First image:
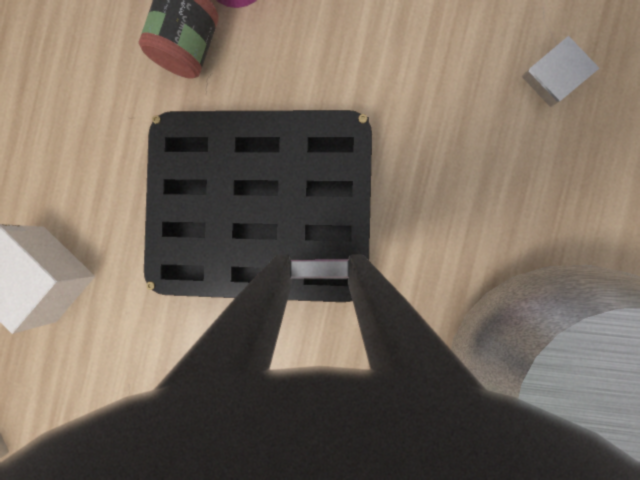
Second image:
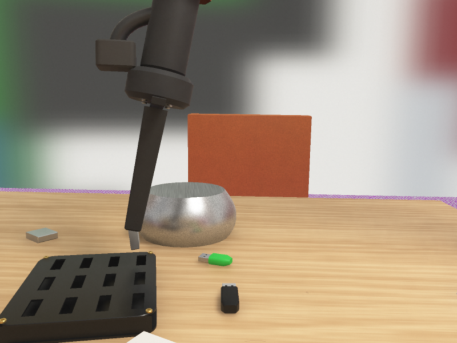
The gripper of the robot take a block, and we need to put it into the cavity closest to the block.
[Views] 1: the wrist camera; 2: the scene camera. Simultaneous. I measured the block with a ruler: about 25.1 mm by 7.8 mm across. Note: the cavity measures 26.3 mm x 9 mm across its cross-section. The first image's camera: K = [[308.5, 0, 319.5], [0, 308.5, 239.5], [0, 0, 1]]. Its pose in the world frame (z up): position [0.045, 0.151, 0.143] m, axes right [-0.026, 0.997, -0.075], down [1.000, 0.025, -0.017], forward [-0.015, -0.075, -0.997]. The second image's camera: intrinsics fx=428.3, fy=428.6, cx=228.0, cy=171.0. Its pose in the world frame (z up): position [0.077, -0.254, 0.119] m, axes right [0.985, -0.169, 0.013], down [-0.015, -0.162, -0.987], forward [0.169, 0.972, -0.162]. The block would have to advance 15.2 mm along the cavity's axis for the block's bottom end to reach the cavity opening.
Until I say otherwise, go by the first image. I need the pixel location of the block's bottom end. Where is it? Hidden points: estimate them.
(321, 270)
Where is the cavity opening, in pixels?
(327, 277)
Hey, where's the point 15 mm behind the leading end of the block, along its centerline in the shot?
(320, 269)
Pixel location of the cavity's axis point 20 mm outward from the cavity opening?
(324, 281)
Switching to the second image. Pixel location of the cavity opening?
(141, 260)
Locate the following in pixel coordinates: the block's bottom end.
(135, 245)
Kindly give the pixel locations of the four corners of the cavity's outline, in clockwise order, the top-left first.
(137, 255), (146, 255), (145, 265), (135, 265)
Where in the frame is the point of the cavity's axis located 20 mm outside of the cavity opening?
(140, 239)
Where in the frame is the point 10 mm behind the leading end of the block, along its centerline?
(134, 235)
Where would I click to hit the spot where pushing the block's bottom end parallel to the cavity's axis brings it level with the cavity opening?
(135, 261)
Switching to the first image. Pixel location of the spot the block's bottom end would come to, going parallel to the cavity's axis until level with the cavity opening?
(323, 268)
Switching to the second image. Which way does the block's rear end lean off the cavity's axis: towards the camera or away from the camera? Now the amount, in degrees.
2° away
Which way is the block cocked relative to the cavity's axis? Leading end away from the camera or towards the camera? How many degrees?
2° towards
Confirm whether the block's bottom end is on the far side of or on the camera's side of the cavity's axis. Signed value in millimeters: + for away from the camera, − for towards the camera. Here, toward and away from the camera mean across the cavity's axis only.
-2
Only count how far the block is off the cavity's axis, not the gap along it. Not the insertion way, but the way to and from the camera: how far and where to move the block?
2 mm farther from the camera
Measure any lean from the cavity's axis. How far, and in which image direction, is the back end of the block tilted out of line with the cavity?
6° to the left
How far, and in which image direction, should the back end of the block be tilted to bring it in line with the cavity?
6° to the right
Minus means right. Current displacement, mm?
5 mm
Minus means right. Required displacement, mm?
-5 mm
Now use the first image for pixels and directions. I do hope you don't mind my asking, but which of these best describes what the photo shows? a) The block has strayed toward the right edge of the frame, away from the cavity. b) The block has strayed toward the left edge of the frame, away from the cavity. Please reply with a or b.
b
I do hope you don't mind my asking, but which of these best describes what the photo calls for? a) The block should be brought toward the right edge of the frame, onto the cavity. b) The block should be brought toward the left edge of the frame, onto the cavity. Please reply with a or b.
a
